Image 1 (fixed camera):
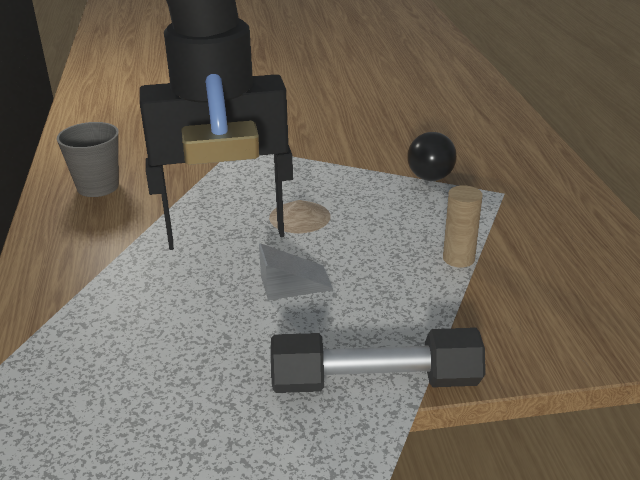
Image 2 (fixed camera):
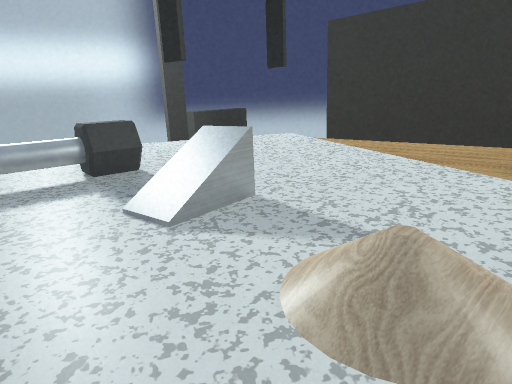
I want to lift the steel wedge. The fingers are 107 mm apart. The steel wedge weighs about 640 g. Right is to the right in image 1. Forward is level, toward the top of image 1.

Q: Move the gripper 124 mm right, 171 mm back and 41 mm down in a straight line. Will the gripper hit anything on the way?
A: No.
